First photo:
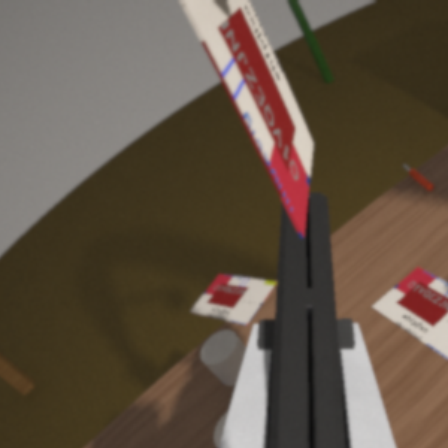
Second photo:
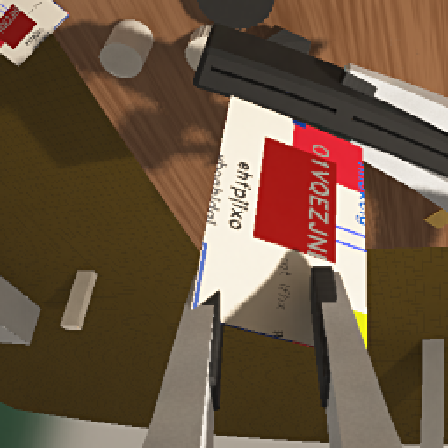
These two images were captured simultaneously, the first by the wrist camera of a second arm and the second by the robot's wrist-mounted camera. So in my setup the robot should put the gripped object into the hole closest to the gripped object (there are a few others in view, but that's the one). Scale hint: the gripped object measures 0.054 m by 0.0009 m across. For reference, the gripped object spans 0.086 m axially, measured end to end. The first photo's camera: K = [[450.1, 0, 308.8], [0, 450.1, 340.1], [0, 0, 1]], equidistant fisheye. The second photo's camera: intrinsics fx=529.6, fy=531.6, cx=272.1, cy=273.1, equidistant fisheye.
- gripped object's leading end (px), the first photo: (308, 184)
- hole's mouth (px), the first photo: (308, 235)
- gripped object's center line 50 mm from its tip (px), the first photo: (239, 36)
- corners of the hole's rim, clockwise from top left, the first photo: (305, 197), (309, 197), (311, 285), (306, 285)
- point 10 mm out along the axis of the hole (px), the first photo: (308, 212)
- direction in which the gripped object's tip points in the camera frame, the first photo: [0.35, 0.59, 0.73]
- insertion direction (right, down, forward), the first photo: [0.00, 0.65, 0.76]
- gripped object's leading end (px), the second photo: (299, 122)
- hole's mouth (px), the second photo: (274, 90)
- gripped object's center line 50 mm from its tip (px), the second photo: (291, 232)
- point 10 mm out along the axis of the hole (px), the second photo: (275, 98)
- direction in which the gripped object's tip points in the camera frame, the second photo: [0.08, -0.85, 0.51]
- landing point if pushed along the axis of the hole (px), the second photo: (294, 97)
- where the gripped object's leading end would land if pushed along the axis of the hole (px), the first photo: (308, 251)
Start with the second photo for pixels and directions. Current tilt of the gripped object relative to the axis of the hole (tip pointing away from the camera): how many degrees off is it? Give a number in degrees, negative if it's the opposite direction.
-19
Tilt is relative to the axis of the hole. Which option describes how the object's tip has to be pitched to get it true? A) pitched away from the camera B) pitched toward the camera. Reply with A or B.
A
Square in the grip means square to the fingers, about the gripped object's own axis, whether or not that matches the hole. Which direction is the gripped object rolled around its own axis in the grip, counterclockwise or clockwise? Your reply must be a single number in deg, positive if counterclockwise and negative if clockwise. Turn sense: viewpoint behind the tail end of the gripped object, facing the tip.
-25
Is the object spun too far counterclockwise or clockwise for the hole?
Clockwise
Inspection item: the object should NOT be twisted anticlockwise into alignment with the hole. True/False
False
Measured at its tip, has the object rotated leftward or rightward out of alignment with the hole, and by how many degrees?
Rightward, 8°
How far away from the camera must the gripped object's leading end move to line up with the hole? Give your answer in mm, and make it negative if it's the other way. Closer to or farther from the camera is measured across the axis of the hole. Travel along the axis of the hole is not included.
-4.2
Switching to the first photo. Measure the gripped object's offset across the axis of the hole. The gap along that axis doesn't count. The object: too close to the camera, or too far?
Too close
